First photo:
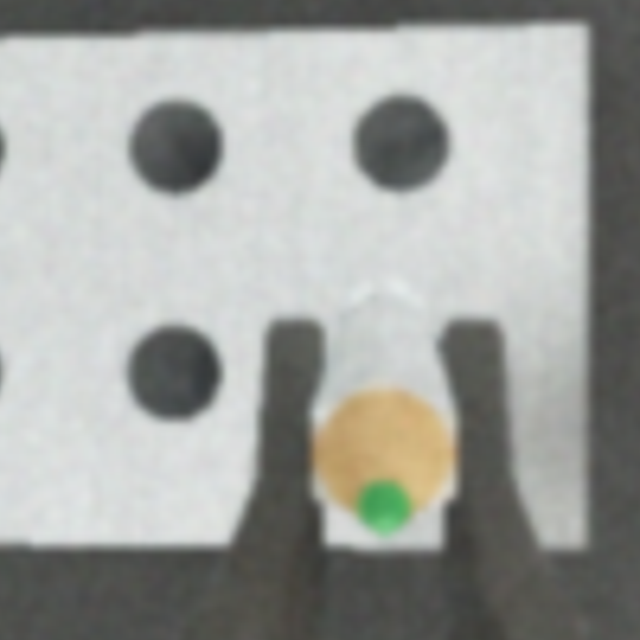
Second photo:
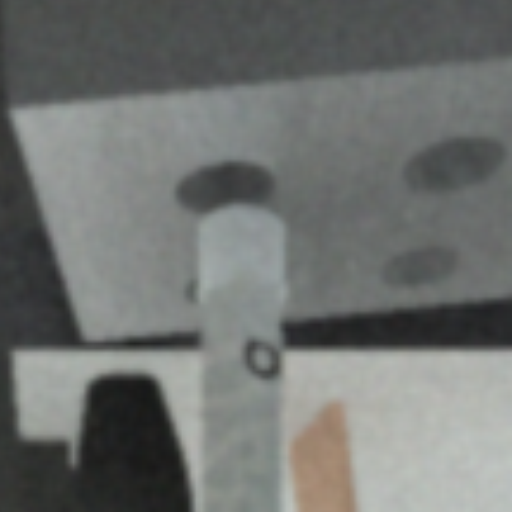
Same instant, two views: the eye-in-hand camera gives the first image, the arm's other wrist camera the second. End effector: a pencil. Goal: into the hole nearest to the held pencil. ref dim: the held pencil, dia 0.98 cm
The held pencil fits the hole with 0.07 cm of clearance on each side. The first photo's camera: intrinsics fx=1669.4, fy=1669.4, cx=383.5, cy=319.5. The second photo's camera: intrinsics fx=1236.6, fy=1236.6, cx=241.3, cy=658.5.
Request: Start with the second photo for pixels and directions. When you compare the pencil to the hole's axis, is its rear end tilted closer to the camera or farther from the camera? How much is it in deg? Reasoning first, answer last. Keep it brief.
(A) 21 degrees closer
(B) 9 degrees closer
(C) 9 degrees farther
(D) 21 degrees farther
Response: If it were straight, the pencil would be seen about 63° from end-on
It's seen about 54° from end-on
Its rear end leans 63 - 54 = 9° closer to the camera, so its leading end points farther from the camera
=> B
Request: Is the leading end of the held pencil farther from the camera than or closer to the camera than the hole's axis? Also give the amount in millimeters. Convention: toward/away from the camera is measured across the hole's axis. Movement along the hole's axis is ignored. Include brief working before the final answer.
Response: Leading end at (241, 225), hole at (224, 189)
Gap along the axis ≈ 1.6 mm
Pushed straight in, it lands at (240, 211)
Its miss has a component of 24.3 px farther from the camera
Scale that way ≈ 4.44 px/mm
Offset = 24.3 / 4.44 = 5.5 mm
=> 5.5 mm farther
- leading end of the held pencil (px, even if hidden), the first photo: (383, 322)
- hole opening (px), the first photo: (400, 372)
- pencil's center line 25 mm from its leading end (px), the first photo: (383, 349)
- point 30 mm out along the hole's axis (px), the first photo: (367, 364)
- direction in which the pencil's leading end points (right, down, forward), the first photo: [0.00, -0.10, 1.00]
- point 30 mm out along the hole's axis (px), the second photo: (255, 453)
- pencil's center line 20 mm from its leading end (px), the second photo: (241, 383)
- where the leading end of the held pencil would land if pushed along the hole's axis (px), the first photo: (385, 323)
